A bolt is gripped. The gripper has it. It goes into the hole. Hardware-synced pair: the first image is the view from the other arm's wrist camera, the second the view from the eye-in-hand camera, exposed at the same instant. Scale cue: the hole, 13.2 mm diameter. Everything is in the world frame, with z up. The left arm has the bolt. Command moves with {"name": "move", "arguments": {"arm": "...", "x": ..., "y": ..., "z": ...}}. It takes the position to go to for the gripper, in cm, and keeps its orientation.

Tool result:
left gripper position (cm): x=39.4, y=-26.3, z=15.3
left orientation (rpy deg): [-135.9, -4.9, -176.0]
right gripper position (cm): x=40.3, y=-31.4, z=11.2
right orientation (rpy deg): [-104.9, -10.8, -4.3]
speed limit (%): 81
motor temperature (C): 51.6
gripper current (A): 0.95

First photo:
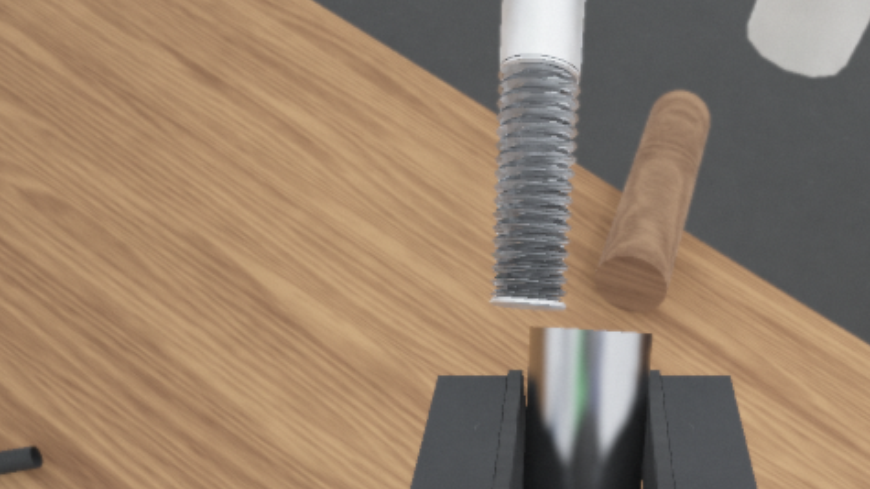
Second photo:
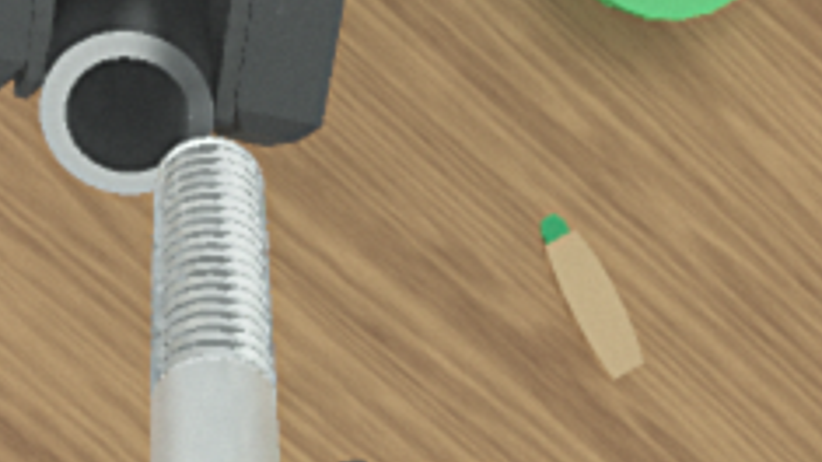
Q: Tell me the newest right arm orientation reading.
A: [-104.9, -10.8, -4.3]
